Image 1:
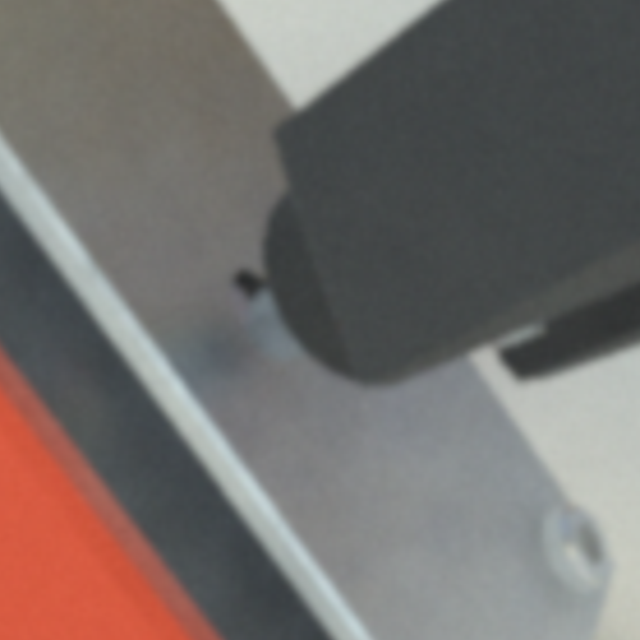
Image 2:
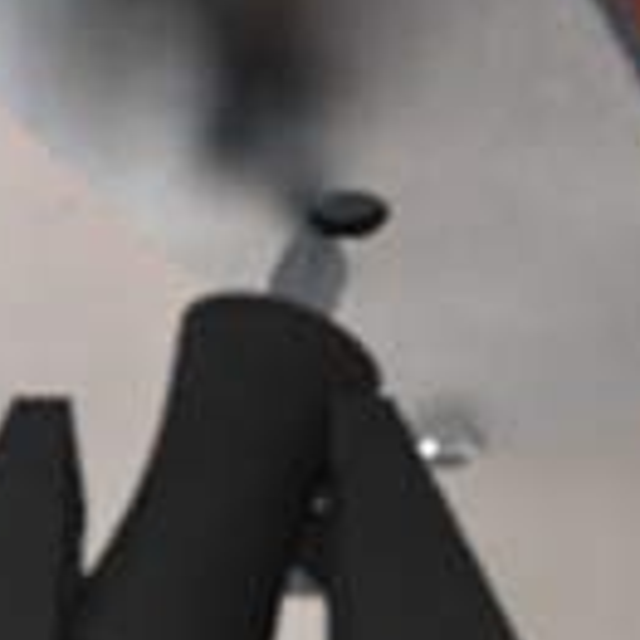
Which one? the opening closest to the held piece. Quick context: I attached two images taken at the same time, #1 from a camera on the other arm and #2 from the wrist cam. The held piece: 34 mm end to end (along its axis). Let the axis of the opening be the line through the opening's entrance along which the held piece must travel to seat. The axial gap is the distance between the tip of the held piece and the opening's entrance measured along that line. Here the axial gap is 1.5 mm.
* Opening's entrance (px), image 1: (258, 308)
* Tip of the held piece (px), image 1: (271, 330)
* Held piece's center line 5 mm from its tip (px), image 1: (315, 303)
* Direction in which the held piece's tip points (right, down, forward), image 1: [-0.54, 0.32, 0.78]
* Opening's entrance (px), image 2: (349, 215)
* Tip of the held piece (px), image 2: (319, 252)
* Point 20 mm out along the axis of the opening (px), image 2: (368, 470)
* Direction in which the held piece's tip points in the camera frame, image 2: [0.34, -0.78, 0.52]
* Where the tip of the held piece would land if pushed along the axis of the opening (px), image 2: (318, 234)
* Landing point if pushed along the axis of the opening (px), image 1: (253, 339)

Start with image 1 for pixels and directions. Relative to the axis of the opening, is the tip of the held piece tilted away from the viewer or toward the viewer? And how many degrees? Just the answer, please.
19 degrees away

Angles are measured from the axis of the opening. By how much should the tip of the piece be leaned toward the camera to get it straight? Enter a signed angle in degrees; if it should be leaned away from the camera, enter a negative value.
19°

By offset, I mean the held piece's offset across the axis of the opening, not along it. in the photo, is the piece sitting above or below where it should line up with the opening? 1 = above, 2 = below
2

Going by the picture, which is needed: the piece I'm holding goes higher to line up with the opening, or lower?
higher

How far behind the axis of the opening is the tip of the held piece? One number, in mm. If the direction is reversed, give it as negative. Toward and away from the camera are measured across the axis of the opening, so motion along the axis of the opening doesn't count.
-2.4

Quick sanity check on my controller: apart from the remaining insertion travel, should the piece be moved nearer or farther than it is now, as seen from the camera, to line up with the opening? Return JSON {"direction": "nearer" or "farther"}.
{"direction": "farther"}
